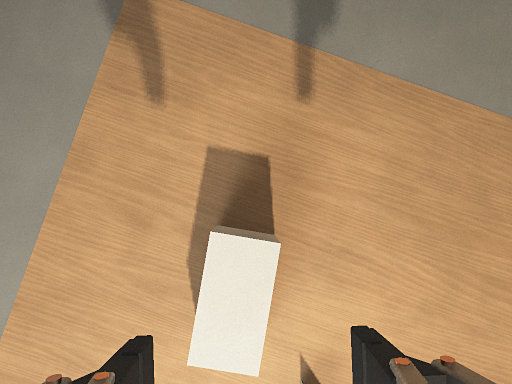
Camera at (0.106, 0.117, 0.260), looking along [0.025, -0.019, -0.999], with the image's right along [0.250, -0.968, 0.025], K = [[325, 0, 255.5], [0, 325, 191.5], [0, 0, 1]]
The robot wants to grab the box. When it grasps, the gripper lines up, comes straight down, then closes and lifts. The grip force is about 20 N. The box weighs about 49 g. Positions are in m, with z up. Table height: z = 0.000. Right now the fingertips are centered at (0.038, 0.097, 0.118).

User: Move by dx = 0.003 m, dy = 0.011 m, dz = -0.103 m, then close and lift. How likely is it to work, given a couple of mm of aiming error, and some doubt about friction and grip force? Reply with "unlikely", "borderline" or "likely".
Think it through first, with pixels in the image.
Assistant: Open fingertips: (181, 287) and (294, 282)
Their height above the table: 0.015 m
Way in: clear.
The fingers overlap it by 0.034 m from their tips.
Width at the pads: 0.051 m
Once gripped, the pads press on it about 10° from head-on.
Weight: about 49 g
Center of mass: (235, 292), 0.003 m horizontally from the middle of where it's gripped
The pads can hold that.
Answer: likely

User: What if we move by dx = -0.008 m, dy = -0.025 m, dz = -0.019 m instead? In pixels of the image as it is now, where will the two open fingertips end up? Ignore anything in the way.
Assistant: (212, 373) and (385, 365)

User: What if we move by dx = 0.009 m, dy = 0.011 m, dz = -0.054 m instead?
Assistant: (166, 298) and (308, 292)
